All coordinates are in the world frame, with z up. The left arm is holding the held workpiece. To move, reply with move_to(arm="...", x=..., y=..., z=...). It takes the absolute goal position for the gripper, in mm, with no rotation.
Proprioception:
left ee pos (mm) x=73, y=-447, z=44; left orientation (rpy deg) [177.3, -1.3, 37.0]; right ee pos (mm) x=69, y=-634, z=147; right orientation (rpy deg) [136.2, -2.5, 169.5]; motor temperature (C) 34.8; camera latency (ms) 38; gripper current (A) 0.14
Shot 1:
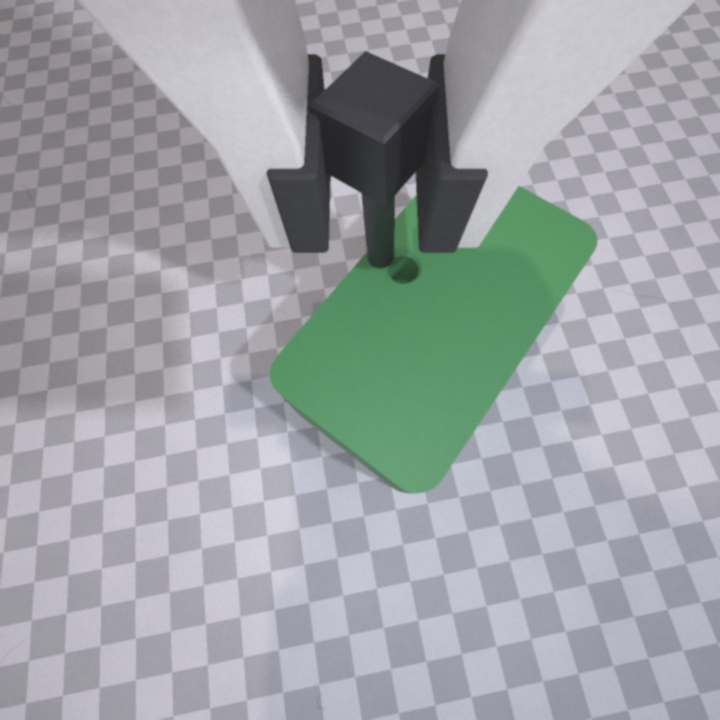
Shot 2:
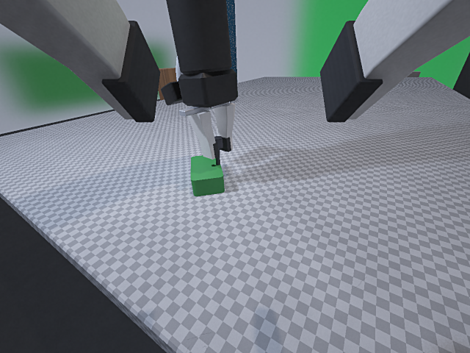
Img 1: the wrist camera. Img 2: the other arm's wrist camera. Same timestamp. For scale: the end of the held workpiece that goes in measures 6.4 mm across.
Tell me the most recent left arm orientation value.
[177.3, -1.3, 37.0]
